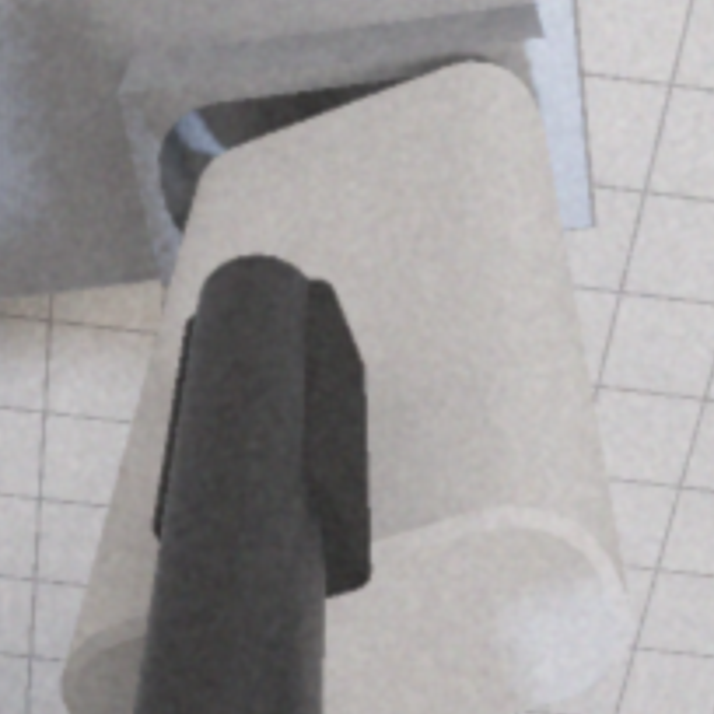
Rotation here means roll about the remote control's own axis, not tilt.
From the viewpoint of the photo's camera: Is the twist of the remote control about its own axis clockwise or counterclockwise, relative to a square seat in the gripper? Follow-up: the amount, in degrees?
counterclockwise, 4.5°
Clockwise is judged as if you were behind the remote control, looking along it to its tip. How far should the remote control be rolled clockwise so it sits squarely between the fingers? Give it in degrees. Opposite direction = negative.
4.5
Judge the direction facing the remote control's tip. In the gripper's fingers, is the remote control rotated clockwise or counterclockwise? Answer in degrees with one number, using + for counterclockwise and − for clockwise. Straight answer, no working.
-4.5
